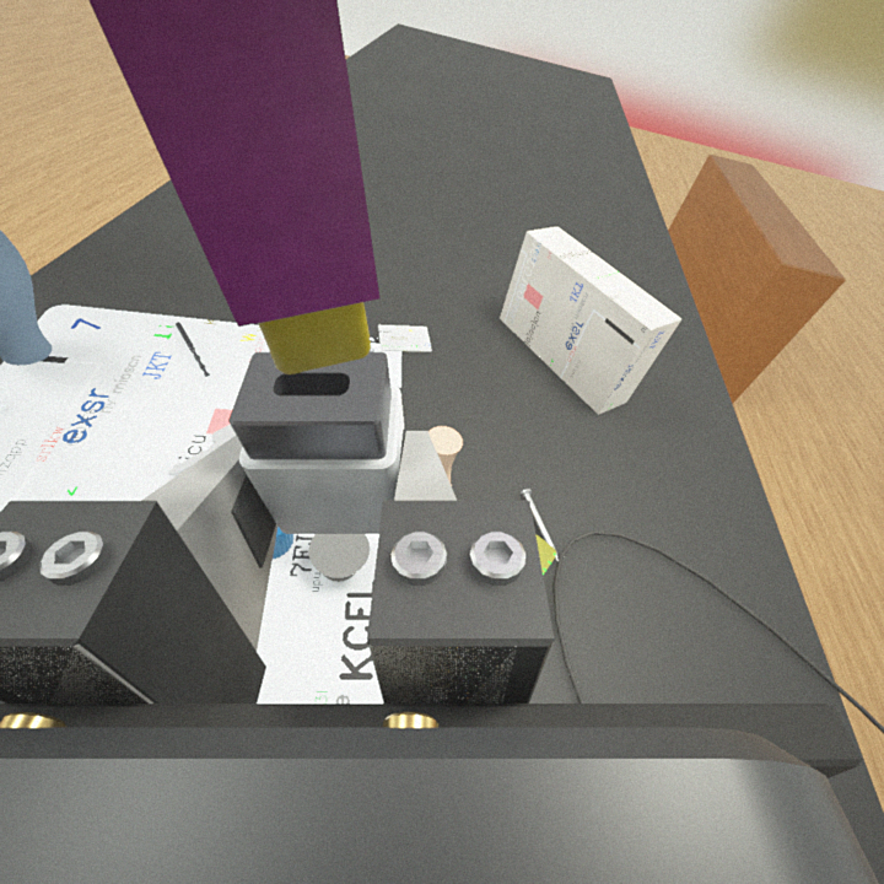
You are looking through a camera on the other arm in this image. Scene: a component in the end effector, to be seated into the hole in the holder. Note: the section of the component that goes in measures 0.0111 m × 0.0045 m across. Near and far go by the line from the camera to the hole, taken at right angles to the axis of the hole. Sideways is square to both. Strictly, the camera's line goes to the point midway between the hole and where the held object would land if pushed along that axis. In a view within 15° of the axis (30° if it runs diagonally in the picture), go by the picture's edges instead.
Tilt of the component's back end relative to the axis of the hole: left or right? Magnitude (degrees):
Left, 1°
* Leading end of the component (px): (324, 354)

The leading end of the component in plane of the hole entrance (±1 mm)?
No

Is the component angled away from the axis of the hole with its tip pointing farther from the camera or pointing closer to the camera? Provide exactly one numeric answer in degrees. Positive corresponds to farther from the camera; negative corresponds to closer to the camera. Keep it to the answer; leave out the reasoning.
0
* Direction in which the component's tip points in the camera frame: [0.01, 0.60, 0.80]
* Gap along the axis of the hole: 1.42 cm
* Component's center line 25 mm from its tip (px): (250, 101)
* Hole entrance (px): (311, 384)

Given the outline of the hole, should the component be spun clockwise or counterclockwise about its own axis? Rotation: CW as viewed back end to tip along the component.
Clockwise

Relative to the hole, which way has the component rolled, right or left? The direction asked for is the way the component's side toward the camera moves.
Right

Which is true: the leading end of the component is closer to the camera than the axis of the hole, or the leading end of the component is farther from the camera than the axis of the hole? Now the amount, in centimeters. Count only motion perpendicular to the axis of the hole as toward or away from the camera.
Closer, 1.05 cm

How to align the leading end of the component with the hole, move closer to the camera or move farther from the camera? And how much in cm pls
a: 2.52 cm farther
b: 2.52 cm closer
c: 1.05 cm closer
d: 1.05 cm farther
d
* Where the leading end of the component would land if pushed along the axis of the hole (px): (344, 430)
